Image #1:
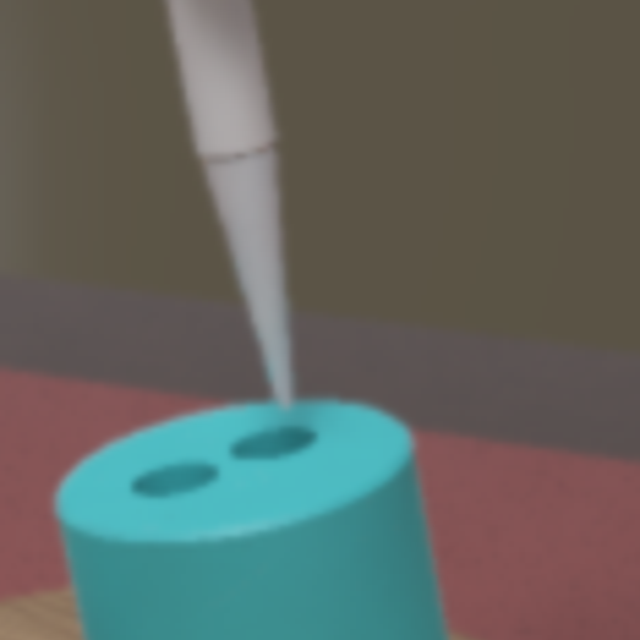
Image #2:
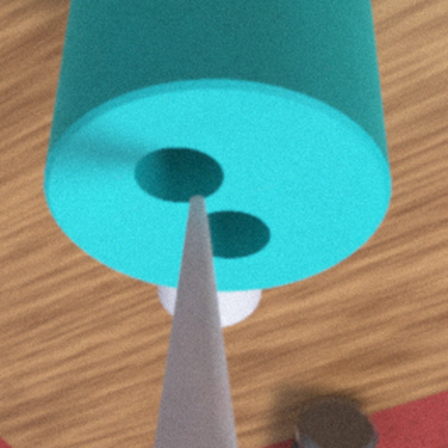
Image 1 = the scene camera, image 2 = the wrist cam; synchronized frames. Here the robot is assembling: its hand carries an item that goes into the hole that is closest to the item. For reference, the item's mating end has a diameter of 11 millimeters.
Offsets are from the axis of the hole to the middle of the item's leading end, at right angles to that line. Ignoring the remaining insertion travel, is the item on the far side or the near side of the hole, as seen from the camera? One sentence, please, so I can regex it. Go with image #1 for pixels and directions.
It is on the near side.
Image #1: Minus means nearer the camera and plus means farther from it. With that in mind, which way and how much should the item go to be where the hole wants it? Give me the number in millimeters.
+3.0 mm
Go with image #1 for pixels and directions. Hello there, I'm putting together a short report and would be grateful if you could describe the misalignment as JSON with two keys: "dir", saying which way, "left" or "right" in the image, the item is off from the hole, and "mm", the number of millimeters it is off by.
{"dir": "right", "mm": 3.2}
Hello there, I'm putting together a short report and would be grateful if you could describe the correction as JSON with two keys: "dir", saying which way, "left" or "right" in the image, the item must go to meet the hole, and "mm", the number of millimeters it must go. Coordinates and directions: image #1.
{"dir": "left", "mm": 3.2}
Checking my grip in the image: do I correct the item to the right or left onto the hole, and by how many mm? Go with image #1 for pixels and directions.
Left, 3.2 mm
